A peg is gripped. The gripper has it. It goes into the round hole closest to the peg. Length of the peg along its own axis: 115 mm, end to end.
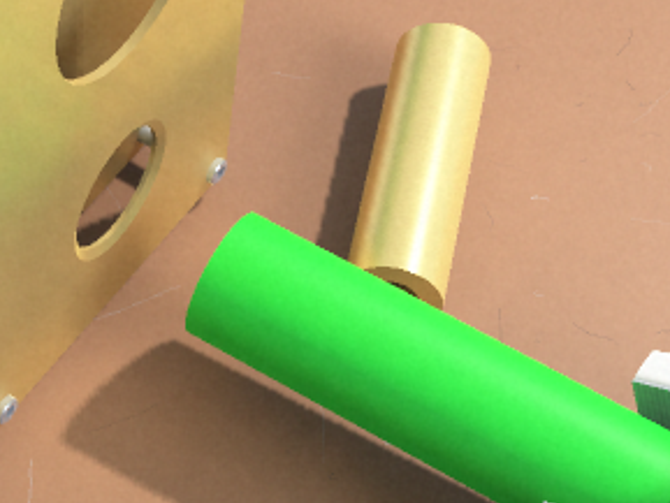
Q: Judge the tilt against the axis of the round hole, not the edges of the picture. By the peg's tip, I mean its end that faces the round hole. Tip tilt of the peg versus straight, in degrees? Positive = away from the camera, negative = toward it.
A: -3°
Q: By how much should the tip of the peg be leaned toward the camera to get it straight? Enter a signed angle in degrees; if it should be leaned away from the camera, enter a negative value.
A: -3°
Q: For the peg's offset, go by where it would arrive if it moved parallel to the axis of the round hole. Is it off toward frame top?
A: No
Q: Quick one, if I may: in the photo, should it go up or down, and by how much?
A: Up, 4.7 mm
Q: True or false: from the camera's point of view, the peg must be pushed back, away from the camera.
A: False
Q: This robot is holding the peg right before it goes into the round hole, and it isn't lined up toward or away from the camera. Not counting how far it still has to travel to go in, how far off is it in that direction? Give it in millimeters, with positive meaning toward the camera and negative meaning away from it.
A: -11.4 mm
